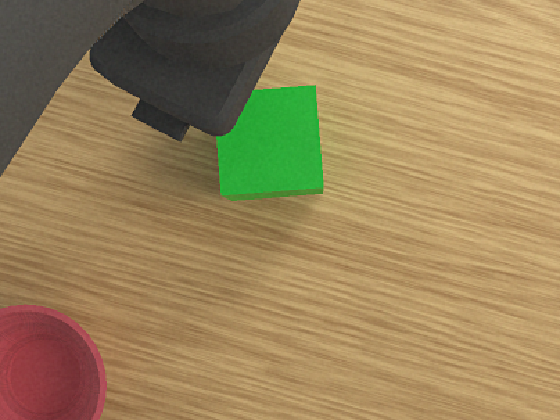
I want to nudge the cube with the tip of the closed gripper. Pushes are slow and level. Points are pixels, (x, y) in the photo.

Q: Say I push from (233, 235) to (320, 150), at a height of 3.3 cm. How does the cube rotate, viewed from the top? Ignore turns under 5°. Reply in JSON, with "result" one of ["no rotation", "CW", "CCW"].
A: {"result": "CCW"}
